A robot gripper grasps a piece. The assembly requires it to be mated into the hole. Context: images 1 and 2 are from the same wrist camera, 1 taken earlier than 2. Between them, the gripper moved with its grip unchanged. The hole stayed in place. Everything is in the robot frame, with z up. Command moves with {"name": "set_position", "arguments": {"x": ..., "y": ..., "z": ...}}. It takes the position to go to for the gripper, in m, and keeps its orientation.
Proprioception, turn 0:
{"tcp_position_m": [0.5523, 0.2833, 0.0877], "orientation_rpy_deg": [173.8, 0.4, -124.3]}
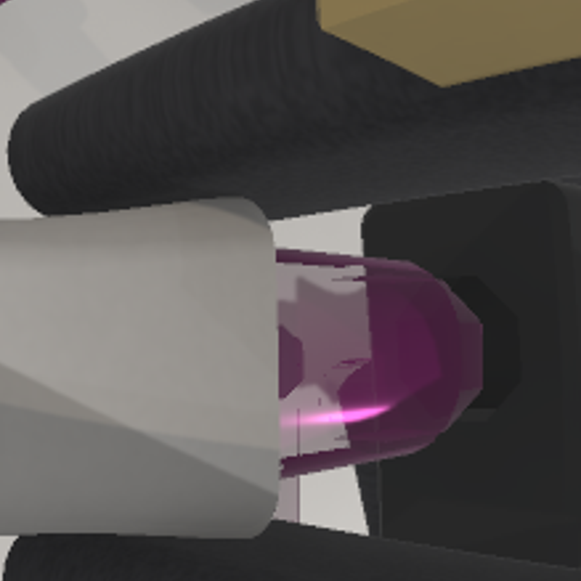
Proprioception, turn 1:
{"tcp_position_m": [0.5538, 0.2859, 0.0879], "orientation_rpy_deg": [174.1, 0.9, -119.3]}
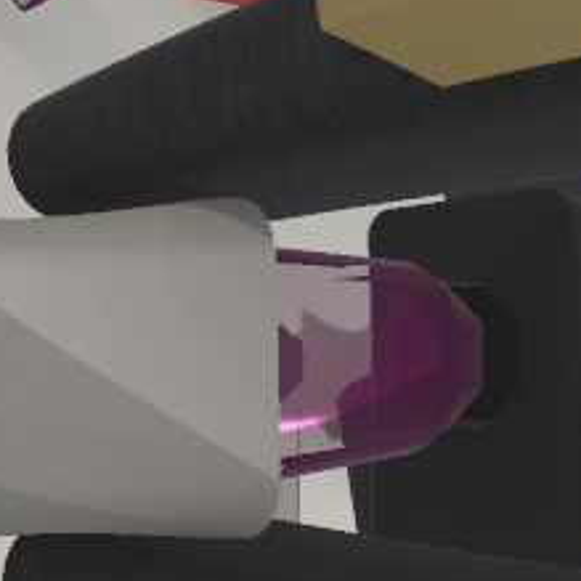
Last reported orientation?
[174.1, 0.9, -119.3]
